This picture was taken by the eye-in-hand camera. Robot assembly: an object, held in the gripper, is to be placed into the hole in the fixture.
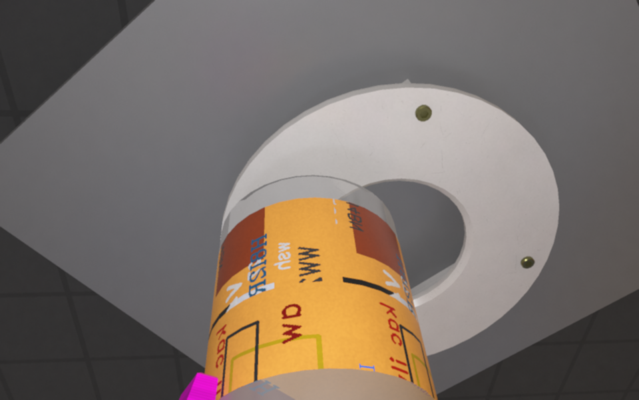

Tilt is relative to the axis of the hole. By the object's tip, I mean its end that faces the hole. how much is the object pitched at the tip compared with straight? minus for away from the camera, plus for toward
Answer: +9°
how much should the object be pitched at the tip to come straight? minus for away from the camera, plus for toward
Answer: -9°
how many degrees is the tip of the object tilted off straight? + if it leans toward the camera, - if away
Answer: +9°
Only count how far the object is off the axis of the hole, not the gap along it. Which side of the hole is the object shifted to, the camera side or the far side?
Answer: The camera side, 22.4 mm.
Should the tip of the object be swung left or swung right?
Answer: It should be swung left.
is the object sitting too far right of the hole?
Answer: no
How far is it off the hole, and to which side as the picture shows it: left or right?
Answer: 26.2 mm to the left
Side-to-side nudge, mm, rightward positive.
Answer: 26.2 mm
